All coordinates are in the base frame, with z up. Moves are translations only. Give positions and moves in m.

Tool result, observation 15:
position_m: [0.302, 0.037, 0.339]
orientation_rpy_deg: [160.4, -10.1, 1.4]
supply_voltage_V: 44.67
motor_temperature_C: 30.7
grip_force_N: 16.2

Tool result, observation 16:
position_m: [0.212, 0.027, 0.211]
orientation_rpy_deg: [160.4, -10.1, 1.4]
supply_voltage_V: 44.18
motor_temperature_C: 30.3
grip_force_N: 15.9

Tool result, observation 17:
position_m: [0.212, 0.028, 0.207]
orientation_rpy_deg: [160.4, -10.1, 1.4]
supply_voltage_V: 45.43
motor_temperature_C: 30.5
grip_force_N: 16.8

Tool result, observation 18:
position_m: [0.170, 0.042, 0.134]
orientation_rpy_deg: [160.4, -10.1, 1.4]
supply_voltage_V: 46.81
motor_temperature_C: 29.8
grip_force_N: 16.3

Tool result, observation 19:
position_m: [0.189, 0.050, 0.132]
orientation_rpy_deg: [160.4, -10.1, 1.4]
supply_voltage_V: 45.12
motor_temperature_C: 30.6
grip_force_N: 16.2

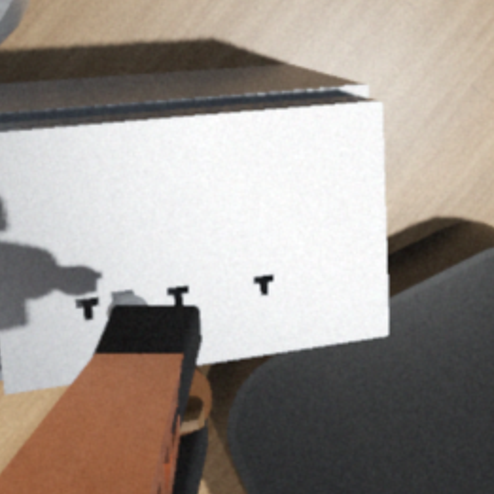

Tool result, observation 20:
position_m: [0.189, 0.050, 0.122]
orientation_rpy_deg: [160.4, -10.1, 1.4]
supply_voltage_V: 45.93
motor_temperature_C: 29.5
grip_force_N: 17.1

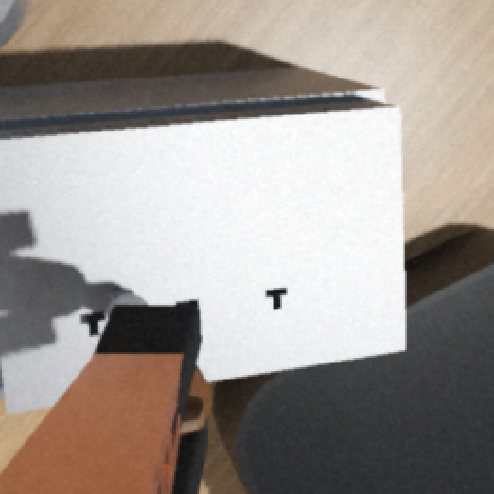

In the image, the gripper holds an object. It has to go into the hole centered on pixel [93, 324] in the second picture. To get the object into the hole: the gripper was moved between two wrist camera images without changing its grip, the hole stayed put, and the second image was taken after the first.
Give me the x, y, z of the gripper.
[0.189, 0.050, 0.122]
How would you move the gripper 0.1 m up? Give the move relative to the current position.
[0.000, 0.000, 0.100]
